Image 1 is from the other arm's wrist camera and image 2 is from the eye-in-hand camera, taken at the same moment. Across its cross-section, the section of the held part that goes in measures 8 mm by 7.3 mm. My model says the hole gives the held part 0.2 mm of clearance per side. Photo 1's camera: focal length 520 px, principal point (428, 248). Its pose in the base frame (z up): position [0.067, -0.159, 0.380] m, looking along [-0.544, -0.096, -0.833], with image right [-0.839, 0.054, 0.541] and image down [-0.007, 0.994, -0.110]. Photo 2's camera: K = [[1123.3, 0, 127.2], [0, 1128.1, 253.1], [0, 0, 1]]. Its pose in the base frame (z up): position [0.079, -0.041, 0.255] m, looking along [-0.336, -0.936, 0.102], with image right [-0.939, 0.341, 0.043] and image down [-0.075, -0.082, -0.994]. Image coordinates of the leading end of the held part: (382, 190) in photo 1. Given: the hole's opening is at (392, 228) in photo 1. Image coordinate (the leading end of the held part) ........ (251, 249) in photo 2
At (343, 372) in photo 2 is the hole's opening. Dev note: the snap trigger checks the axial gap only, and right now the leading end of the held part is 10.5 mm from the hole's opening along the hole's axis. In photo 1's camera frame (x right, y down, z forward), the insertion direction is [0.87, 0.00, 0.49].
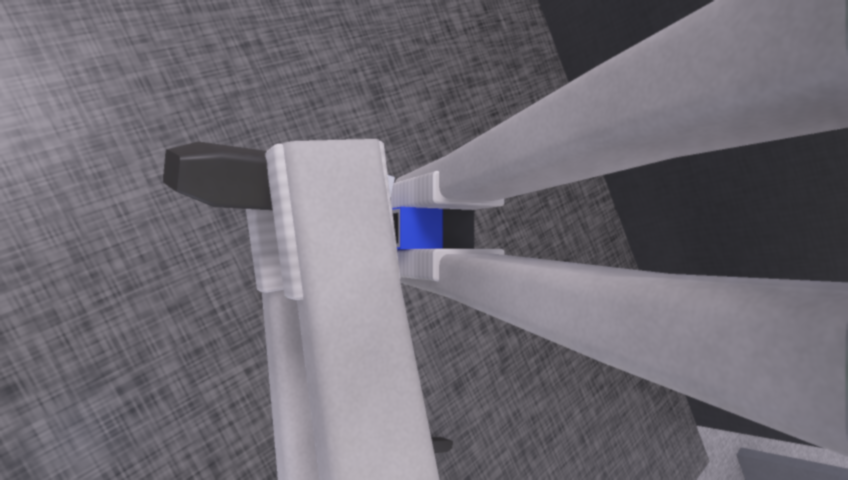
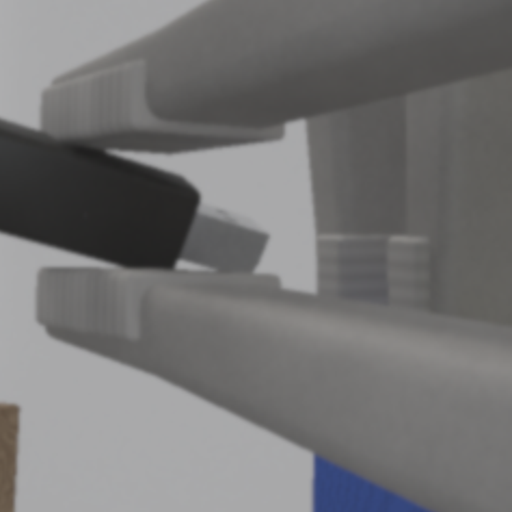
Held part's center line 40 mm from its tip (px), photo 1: (214, 174)
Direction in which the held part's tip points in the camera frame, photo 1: [0.72, 0.00, 0.69]
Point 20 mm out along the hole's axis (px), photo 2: (212, 376)
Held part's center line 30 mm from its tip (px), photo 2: (57, 191)
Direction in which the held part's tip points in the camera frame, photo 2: [0.91, 0.26, 0.34]
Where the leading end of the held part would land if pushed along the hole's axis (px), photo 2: (317, 250)
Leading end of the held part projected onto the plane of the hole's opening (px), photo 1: (421, 193)
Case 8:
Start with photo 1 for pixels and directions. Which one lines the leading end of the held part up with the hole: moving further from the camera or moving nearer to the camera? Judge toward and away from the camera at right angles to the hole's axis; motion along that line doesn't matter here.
Further
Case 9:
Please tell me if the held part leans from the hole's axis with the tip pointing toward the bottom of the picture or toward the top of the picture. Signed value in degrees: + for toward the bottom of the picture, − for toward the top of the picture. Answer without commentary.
1
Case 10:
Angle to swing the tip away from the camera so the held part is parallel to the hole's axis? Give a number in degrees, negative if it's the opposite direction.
-14
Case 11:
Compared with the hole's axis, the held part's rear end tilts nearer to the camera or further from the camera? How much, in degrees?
Nearer, 14 deg
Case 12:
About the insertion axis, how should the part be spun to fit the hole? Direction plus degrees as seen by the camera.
CCW 18°
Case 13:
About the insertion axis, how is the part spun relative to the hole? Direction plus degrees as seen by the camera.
CW 18°
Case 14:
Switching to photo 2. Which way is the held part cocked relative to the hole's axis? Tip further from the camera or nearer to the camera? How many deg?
Further, 1 deg
